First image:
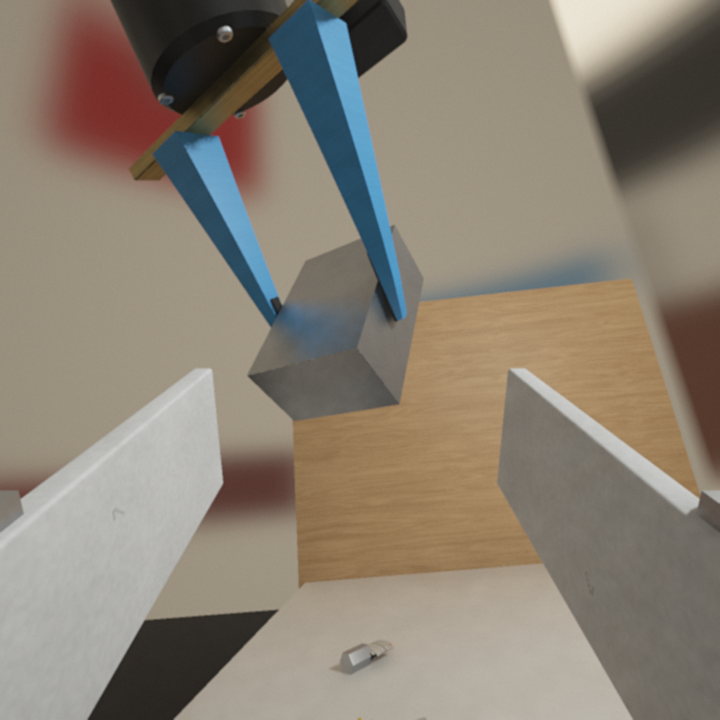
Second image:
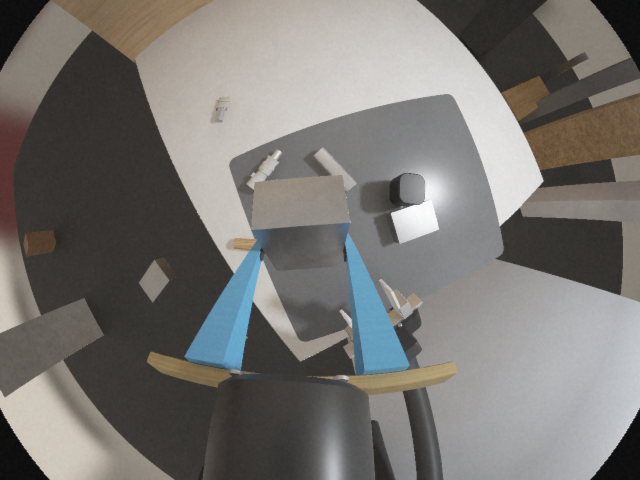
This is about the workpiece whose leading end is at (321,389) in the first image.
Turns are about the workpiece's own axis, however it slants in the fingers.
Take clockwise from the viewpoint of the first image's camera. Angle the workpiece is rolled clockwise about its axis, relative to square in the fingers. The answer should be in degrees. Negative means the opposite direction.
4.7
